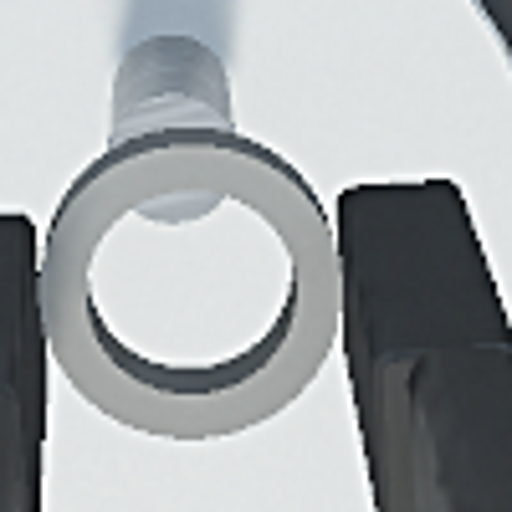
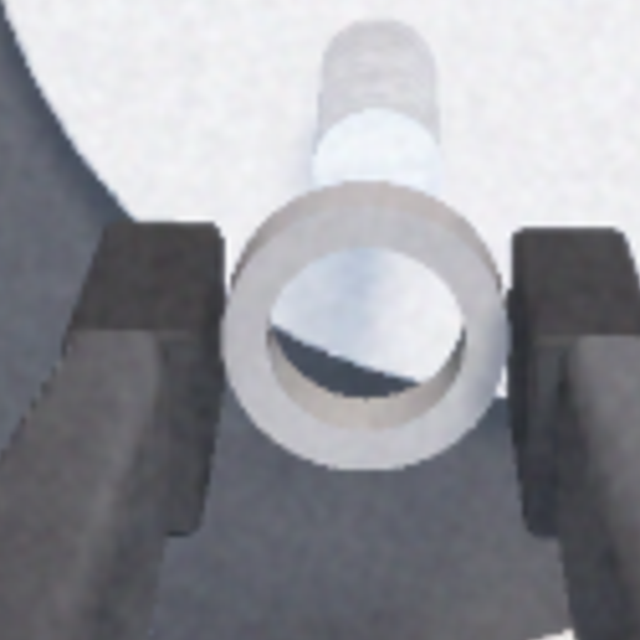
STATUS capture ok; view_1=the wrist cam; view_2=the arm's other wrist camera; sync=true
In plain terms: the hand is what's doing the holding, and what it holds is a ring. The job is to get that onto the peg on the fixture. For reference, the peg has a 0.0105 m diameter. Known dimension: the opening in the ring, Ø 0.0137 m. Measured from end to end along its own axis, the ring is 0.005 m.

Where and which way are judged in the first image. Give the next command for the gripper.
It's lined up and straight, so push it straight on.
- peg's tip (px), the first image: [173, 159]
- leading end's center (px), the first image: [189, 269]
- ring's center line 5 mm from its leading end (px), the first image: [191, 291]
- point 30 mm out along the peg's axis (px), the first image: [177, 266]
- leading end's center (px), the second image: [366, 310]
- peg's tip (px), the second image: [378, 172]
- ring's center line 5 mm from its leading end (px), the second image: [366, 338]
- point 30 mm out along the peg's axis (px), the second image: [378, 320]
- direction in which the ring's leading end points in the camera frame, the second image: [-0.07, -0.40, 0.92]
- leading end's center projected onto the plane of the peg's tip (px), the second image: [368, 166]
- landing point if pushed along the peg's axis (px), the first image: [183, 164]

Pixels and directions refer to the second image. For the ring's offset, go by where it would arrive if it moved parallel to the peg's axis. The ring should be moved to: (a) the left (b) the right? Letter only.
b

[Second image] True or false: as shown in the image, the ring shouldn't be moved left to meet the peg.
True

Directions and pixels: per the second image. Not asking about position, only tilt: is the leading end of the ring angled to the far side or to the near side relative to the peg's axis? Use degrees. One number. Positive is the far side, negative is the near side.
0

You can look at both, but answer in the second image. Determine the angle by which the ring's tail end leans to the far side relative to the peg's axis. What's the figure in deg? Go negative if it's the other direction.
0
